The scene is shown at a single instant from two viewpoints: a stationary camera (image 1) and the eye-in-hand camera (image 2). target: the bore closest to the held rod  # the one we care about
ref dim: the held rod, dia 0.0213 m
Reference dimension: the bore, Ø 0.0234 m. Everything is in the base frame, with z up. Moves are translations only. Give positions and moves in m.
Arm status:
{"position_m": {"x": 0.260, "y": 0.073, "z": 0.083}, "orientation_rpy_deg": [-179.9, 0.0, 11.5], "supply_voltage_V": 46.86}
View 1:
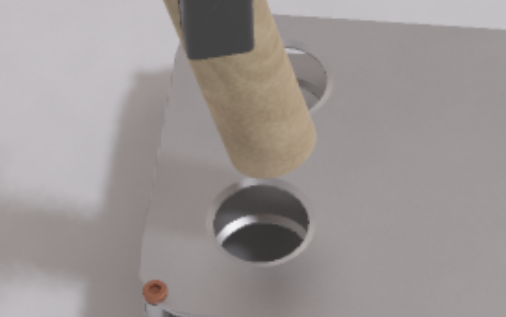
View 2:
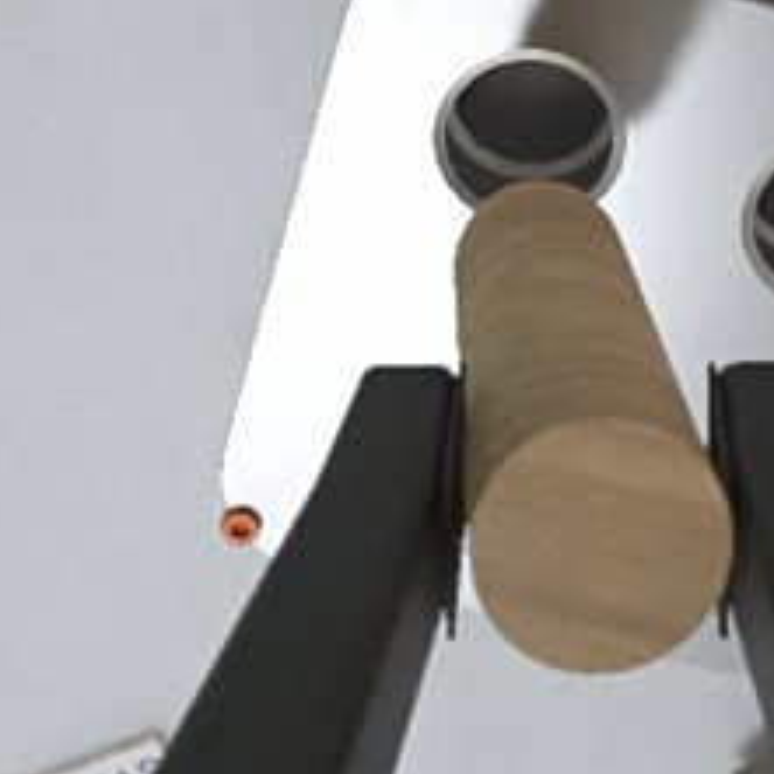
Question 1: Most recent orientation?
[-179.9, 0.0, 11.5]
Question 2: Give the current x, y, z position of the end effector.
{"x": 0.260, "y": 0.073, "z": 0.083}
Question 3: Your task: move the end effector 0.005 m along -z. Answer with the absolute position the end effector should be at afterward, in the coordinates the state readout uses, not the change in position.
{"x": 0.260, "y": 0.073, "z": 0.078}
